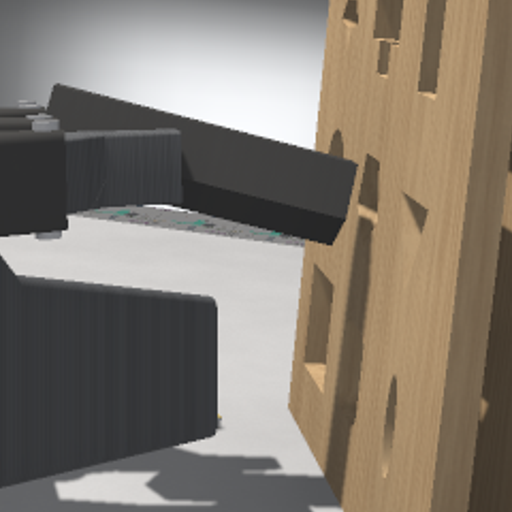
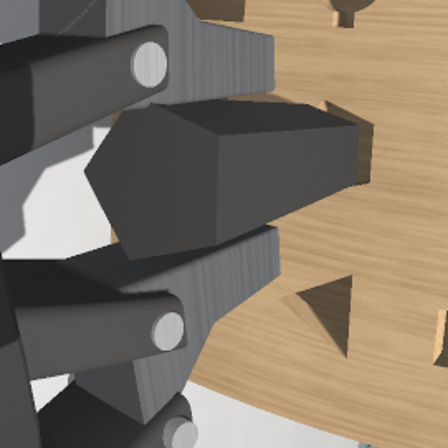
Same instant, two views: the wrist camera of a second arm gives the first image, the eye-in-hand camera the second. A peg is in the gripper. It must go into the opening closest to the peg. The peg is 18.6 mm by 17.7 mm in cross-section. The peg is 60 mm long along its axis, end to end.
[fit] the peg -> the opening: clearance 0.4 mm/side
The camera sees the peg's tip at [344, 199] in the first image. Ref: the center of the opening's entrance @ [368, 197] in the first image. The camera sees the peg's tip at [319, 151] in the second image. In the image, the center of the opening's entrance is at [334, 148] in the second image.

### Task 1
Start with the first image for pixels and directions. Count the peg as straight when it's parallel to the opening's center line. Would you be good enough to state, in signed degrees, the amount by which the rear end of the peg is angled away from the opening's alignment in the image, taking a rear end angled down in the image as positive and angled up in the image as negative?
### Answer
-10°
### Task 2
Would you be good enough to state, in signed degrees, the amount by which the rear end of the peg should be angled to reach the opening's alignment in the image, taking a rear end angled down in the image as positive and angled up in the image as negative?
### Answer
+10°
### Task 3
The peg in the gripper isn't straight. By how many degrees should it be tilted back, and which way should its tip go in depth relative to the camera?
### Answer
4°, tip away from the camera
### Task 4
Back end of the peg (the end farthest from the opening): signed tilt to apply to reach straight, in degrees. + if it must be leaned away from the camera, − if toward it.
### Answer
-4°
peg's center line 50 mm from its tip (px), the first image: [97, 136]
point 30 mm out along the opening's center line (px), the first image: [220, 187]
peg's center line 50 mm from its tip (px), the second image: [197, 174]
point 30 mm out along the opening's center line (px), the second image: [252, 171]
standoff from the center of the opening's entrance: 5.0 mm
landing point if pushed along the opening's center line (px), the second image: [330, 148]
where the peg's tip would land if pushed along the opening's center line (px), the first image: [368, 201]
